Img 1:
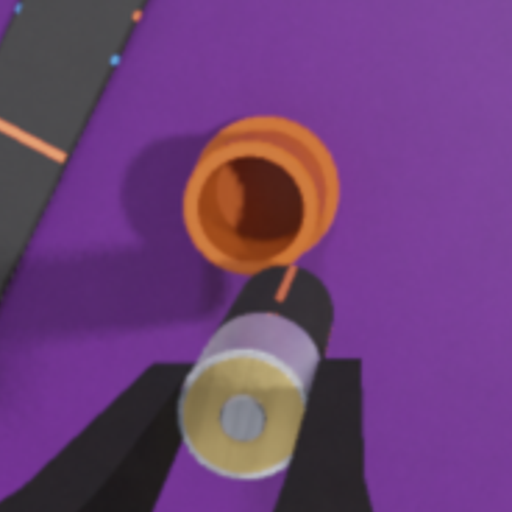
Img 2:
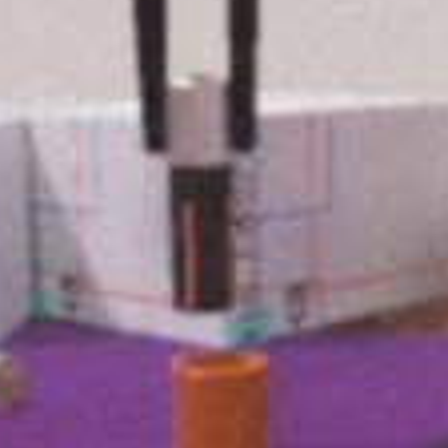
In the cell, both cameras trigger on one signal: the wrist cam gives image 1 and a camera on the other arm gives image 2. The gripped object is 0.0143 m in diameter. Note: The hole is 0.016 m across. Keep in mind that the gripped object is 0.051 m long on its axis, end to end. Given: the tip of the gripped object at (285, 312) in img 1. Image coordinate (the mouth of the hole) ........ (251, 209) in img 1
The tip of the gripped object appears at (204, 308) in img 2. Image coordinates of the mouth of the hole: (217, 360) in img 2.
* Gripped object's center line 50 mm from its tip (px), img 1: (243, 416)

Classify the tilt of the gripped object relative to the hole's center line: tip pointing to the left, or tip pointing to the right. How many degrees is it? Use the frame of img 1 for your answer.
0 deg

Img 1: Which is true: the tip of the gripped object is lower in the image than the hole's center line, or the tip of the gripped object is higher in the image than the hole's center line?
Lower

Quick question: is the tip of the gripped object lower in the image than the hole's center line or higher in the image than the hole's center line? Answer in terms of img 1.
Lower
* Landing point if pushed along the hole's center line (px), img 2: (205, 345)
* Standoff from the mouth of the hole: 8 mm
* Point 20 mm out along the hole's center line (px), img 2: (215, 266)
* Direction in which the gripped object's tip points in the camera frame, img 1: [-0.01, -0.19, 0.98]
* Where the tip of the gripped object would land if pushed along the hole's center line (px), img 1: (289, 300)
